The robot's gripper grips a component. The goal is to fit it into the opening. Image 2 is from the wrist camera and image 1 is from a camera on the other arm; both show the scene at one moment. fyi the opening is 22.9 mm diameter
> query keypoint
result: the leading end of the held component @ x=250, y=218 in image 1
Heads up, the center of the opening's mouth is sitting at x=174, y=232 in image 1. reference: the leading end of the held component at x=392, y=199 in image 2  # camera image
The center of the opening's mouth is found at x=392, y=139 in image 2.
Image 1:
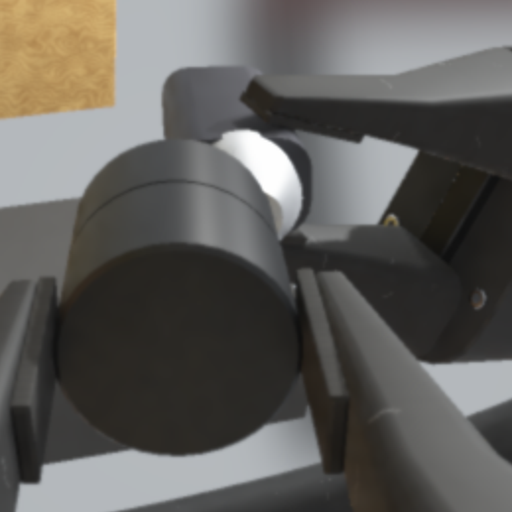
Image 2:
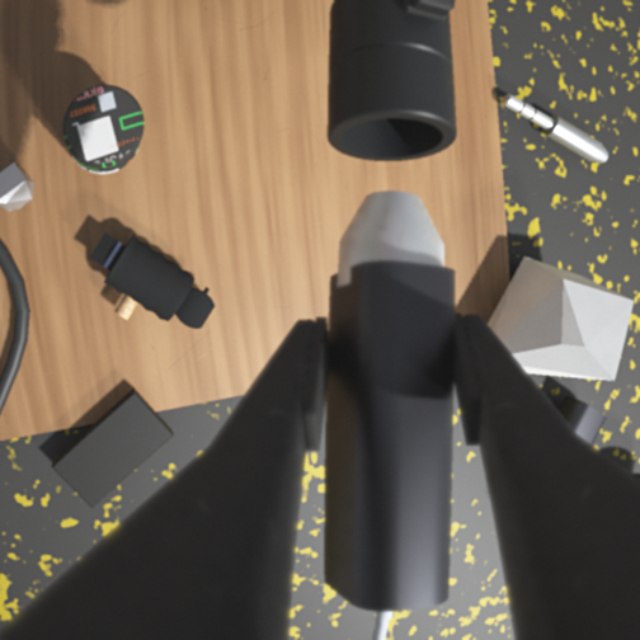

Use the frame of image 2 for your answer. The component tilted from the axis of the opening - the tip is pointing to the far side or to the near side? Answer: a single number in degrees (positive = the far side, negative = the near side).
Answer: 0

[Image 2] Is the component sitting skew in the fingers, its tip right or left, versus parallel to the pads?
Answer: Right

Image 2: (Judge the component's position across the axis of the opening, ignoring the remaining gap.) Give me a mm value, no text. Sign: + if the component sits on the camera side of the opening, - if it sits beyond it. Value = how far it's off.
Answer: 14.3

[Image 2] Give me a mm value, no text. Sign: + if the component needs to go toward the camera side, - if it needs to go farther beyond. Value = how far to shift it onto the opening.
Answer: -14.3

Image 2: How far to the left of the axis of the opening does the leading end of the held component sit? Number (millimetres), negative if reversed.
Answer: +0.2

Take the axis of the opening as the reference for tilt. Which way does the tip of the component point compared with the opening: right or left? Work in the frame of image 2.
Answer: Right
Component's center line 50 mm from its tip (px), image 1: x=225, y=134
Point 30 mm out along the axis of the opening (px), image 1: x=172, y=160
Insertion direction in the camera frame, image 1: [0.06, 0.46, -0.89]
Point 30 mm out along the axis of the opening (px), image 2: x=395, y=269
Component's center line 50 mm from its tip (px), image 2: x=386, y=460
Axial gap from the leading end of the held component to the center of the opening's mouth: 18.7 mm
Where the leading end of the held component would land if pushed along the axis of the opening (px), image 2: x=390, y=112
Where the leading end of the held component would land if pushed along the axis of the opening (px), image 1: x=260, y=269
